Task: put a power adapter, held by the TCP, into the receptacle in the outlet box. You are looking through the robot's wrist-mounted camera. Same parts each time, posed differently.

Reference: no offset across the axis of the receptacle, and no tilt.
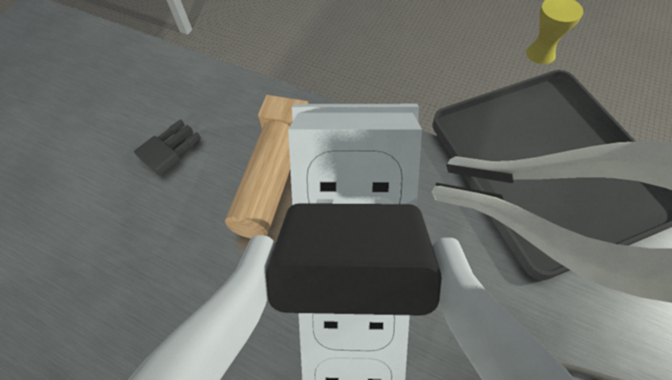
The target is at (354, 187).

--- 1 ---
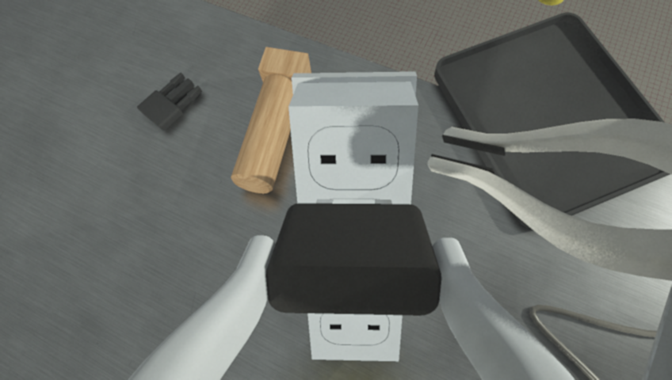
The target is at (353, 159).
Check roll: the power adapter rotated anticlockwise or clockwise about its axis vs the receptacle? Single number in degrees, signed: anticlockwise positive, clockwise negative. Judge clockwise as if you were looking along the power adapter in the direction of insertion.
-1
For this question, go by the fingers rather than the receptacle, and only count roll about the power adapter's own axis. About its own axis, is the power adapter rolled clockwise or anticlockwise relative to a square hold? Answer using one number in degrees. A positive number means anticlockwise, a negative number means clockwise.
0
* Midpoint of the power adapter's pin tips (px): (354, 203)
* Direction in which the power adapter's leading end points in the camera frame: [0.05, -0.39, 0.92]

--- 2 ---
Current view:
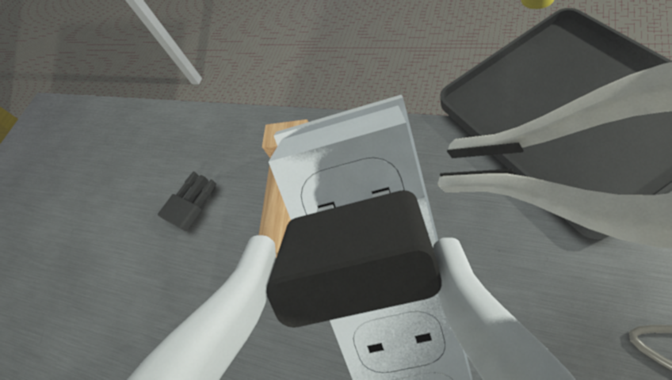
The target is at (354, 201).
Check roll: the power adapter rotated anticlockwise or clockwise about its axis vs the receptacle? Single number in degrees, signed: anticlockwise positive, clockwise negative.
0
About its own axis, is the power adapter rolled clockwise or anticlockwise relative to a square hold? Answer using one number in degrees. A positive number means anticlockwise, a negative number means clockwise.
16
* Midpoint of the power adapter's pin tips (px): (353, 203)
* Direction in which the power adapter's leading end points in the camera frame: [0.05, -0.39, 0.92]

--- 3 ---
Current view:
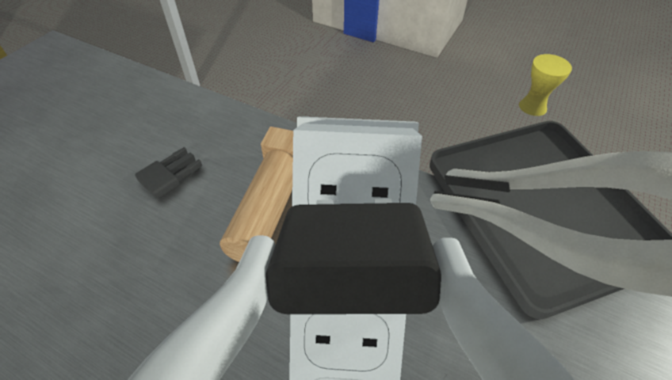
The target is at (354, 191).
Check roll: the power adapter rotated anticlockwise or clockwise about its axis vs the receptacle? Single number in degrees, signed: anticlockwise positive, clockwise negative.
4
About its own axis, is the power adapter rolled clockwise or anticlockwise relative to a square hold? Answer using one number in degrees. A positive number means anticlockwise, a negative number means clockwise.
2
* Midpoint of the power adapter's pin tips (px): (354, 203)
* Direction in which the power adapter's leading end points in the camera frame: [0.05, -0.39, 0.92]

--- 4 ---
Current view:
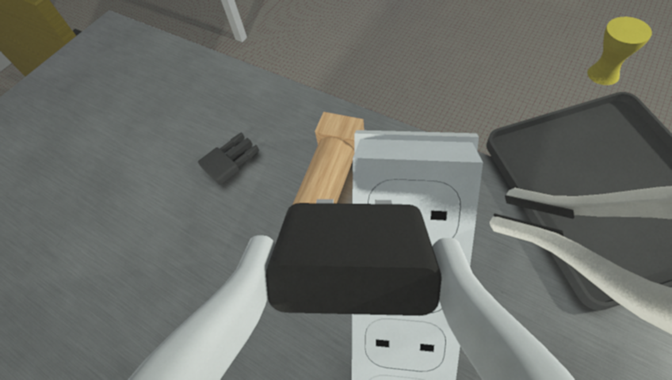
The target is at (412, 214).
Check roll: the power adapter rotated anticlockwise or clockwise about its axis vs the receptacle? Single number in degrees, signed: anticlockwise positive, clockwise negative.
0
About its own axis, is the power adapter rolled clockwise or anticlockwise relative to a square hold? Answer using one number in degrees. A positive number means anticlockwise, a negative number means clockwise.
0
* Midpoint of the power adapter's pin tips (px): (354, 203)
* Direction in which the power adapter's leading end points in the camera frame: [0.05, -0.39, 0.92]

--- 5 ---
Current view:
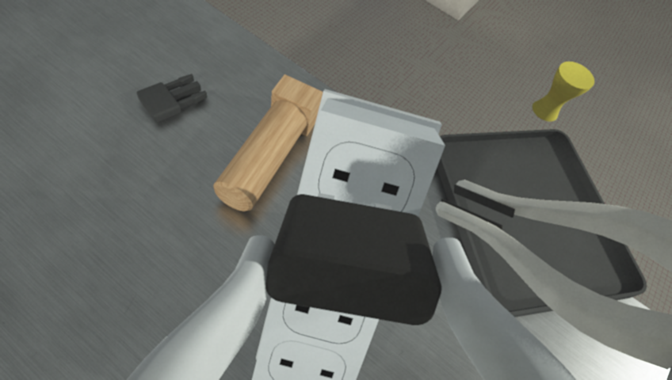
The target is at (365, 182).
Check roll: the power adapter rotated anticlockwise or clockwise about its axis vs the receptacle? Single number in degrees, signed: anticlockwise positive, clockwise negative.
5
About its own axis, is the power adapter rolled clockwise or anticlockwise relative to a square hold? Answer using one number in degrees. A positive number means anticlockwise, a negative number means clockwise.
-11
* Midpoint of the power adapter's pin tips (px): (354, 203)
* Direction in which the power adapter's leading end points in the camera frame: [0.05, -0.39, 0.92]

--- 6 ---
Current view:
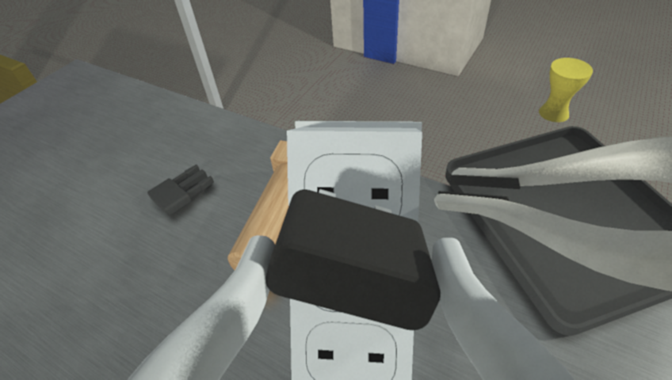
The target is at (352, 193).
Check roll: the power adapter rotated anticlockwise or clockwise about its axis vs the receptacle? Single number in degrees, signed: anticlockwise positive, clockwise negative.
-17
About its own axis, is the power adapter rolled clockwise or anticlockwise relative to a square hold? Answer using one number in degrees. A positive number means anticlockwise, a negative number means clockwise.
-17
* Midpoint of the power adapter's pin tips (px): (354, 203)
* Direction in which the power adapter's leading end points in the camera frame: [0.05, -0.39, 0.92]

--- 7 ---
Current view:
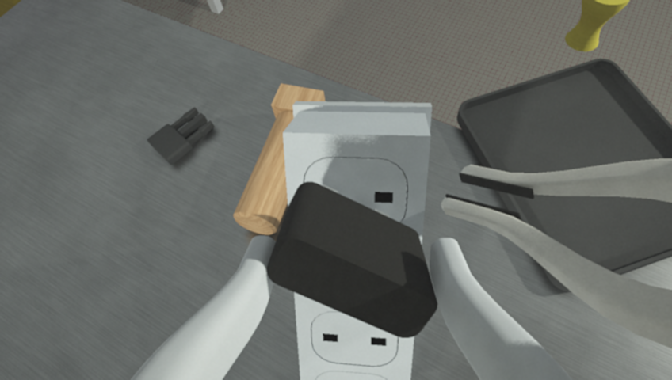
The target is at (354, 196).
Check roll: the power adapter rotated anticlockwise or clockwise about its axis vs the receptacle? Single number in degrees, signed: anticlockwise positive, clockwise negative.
-27
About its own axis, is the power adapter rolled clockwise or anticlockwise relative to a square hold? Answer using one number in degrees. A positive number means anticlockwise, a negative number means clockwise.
-27
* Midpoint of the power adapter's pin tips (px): (354, 203)
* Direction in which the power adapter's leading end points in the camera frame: [0.05, -0.39, 0.92]
